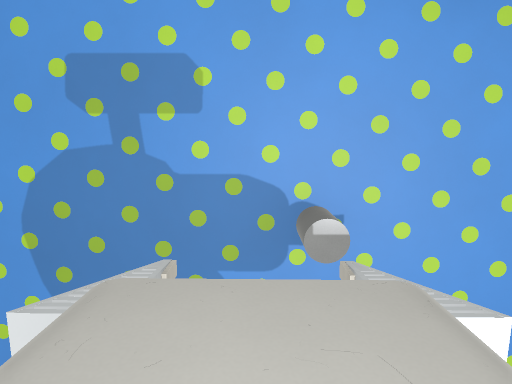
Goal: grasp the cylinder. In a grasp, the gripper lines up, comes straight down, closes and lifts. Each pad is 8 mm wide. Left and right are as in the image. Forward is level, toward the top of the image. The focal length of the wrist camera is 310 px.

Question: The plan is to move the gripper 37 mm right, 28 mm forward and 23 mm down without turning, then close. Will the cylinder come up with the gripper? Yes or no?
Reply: No
